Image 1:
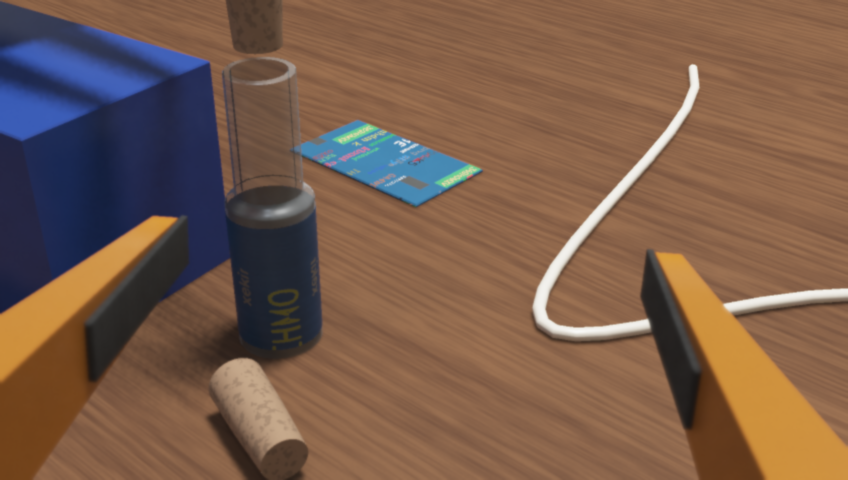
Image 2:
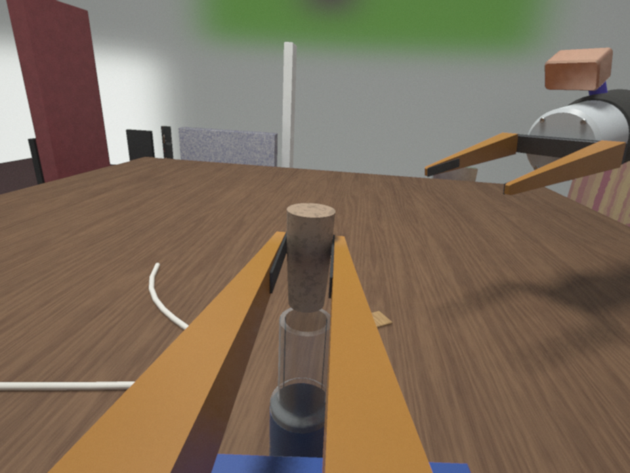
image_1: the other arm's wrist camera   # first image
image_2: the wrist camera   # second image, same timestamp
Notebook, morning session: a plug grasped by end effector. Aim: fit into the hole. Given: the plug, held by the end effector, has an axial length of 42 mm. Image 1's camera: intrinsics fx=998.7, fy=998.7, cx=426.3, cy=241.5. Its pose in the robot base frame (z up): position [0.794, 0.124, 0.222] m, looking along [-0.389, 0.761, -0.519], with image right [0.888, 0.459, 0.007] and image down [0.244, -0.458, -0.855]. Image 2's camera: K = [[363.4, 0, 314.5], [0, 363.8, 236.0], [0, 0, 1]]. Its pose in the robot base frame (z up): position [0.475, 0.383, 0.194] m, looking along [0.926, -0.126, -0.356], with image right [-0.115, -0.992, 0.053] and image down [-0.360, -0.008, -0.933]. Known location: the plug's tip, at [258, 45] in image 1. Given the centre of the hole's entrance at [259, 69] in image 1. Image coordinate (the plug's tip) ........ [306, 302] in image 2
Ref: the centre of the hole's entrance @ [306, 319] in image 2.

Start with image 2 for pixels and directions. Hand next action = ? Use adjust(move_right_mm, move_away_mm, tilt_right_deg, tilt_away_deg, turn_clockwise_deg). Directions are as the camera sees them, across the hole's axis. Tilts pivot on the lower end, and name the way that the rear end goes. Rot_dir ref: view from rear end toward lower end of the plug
adjust(0.3, -0.2, 0, 0, 0)
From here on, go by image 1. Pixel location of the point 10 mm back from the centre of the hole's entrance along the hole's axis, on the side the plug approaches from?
[256, 39]
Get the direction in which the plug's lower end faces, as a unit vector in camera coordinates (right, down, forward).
[-0.01, 0.85, 0.52]
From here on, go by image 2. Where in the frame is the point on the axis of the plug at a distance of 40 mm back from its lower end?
[311, 214]
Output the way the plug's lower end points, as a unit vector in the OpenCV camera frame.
[-0.05, 0.93, 0.36]
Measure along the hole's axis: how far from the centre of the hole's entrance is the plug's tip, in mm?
8.1 mm
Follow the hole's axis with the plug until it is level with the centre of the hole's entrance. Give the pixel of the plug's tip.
[305, 318]
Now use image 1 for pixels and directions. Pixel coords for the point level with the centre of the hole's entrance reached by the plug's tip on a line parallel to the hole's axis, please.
[260, 69]
